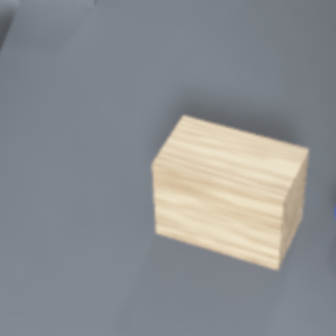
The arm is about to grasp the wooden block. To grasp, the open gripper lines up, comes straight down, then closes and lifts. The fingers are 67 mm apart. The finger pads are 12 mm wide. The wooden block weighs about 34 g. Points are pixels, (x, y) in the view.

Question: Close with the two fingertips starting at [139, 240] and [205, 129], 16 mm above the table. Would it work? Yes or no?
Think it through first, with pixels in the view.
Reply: Way in: clear.
The fingers overlap it by 22 mm from their tips.
Width at the pads: 28 mm
Once gripped, the pads press on it head-on.
Weight: about 34 g
Center of mass: [230, 192], 24 mm horizontally from the middle of where it's gripped
The pads can hold that.
Answer: Yes
